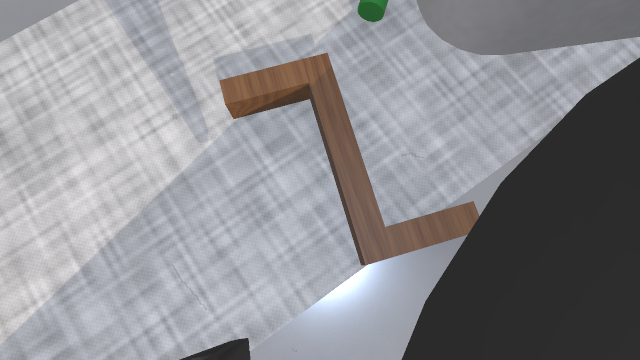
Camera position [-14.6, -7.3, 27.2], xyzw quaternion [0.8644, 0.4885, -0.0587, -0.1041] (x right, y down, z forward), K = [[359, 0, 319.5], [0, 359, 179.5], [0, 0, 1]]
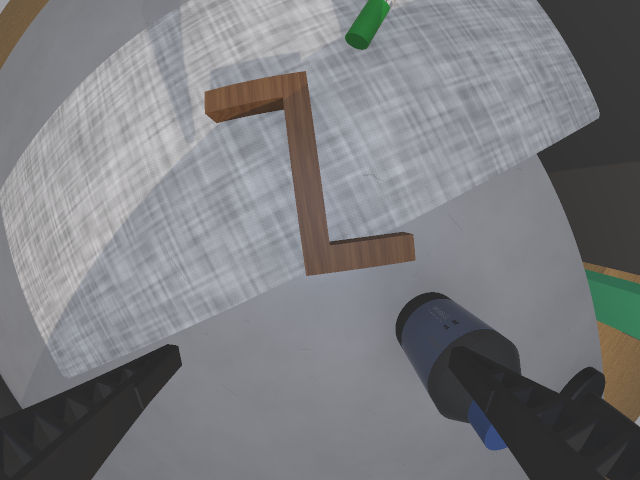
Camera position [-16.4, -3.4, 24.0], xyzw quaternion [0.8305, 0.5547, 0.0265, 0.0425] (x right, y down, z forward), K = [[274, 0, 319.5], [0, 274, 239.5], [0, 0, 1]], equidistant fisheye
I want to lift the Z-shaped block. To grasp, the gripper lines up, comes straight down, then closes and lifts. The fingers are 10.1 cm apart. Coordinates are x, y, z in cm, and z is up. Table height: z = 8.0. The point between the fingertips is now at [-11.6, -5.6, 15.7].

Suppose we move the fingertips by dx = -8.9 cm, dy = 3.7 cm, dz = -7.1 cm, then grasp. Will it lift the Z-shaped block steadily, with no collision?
Yes

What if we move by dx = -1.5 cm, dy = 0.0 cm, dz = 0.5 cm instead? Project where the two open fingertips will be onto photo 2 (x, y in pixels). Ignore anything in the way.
[153, 325] and [447, 330]

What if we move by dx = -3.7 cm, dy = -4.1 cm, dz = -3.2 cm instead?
[122, 282] and [311, 291]

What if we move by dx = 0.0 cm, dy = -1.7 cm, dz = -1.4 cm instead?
[167, 350] and [399, 359]

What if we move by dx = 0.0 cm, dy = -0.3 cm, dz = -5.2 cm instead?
[219, 312] and [405, 313]

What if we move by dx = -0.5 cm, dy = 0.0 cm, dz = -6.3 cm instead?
[225, 296] and [401, 297]

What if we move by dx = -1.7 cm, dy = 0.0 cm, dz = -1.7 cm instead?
[180, 302] and [423, 305]

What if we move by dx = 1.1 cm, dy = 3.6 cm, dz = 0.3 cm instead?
[273, 362] and [528, 339]

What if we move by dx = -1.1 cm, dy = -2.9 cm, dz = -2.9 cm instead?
[156, 322] and [360, 333]
